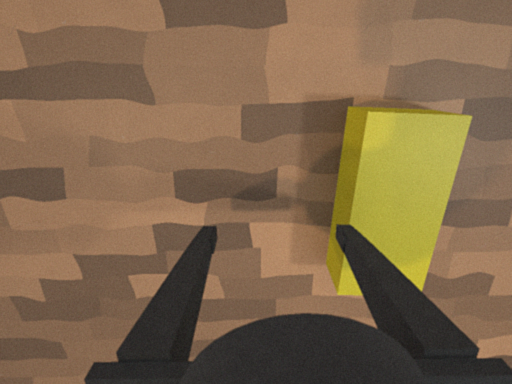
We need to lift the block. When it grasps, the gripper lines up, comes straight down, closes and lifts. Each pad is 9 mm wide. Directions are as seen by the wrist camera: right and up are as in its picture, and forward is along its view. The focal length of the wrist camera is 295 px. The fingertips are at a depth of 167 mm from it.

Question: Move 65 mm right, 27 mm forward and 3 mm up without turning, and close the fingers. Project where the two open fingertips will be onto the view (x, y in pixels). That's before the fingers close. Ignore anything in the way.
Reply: (322, 221) and (424, 220)

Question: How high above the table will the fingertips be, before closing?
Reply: 8 mm

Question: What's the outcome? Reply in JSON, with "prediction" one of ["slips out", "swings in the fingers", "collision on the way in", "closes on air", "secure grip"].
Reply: {"prediction": "secure grip"}
